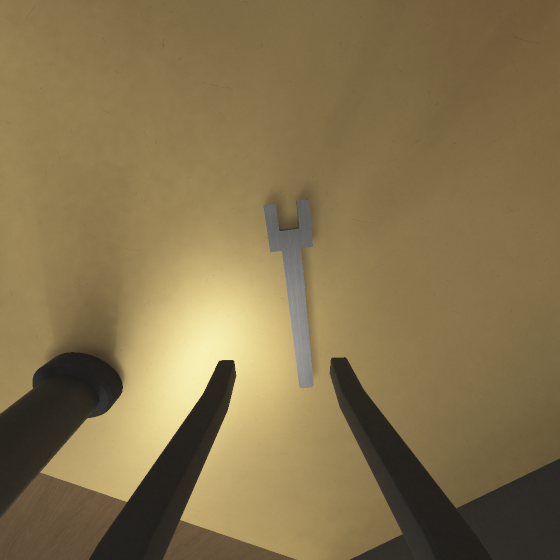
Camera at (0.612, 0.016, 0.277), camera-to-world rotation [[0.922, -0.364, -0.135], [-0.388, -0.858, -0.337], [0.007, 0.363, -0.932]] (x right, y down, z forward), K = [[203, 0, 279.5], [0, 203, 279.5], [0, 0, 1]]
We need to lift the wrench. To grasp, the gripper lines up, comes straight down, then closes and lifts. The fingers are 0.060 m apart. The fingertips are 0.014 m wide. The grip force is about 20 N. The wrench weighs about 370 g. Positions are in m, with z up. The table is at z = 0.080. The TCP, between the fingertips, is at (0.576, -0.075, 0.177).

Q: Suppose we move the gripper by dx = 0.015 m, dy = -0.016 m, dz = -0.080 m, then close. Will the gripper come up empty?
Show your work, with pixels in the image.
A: Open fingertips: (271, 314) and (330, 313)
Their height above the table: 0.017 m
Way in: clear.
Between the pads: nothing. They close 0.006 m short of it.
Answer: Yes

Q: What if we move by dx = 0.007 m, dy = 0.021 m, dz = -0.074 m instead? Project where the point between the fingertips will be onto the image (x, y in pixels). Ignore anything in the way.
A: (278, 288)

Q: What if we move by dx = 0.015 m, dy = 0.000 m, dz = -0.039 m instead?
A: (298, 324)
